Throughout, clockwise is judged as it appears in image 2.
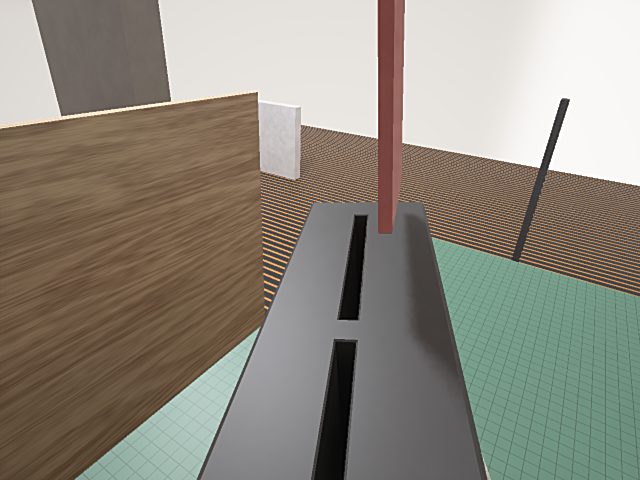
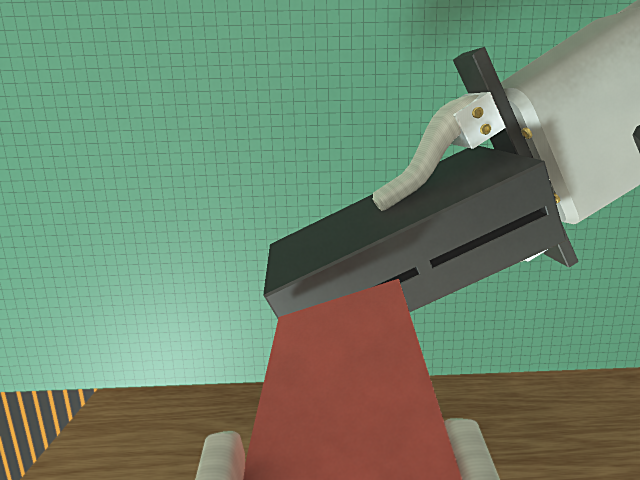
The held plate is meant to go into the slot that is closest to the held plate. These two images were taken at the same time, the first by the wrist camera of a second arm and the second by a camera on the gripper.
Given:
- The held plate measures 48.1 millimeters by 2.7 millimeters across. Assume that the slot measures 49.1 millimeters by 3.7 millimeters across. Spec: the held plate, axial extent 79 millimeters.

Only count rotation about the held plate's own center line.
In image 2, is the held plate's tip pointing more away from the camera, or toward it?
Away
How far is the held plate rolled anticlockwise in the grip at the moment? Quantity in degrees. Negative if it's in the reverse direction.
17
